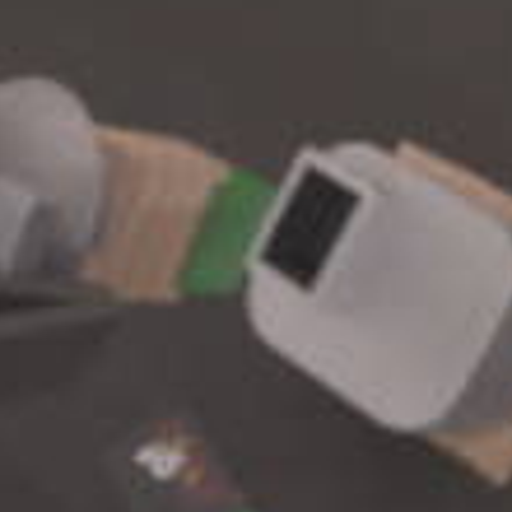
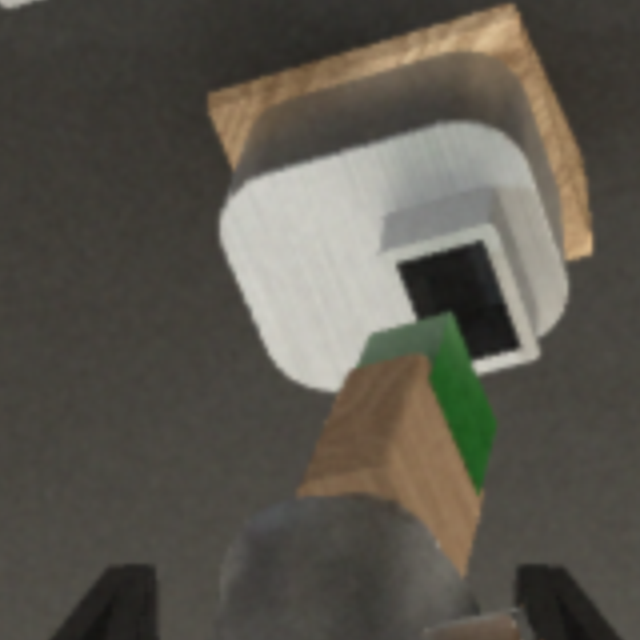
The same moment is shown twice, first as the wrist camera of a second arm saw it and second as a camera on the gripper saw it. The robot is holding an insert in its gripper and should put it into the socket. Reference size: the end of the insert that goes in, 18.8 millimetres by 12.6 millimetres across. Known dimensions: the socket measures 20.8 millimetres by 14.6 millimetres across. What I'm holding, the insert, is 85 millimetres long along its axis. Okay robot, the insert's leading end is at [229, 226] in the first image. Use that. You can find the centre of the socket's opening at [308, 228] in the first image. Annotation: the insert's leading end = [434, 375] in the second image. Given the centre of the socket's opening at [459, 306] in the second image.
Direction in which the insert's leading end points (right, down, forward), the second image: [0.21, -0.40, 0.89]
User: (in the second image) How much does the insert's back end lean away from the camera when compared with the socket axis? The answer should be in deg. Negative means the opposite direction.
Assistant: -2
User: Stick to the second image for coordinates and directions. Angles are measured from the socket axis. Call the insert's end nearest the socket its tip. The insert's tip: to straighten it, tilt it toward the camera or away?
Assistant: Toward, by 2°.
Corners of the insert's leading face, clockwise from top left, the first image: [223, 165], [276, 193], [236, 289], [184, 259]
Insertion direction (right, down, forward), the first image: [0.34, 0.10, 0.93]
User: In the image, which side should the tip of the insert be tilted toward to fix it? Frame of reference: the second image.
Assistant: Left
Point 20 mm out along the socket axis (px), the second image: [456, 375]
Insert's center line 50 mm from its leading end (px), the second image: [366, 586]
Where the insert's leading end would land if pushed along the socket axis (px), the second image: [440, 290]
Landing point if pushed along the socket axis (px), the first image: [306, 250]
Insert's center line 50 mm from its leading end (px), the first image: [47, 208]
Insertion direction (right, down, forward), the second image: [0.09, -0.45, 0.89]
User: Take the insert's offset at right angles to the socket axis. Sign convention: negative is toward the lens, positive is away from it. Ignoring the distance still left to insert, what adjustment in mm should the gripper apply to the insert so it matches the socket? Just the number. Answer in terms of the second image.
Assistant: 2.8
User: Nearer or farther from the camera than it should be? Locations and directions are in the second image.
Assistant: nearer
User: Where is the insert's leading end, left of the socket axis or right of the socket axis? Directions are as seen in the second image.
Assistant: Left
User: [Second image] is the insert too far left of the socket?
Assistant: yes
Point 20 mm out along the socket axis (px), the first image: [248, 207]
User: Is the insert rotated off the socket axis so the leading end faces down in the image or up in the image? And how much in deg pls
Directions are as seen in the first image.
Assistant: Up, 6 degrees
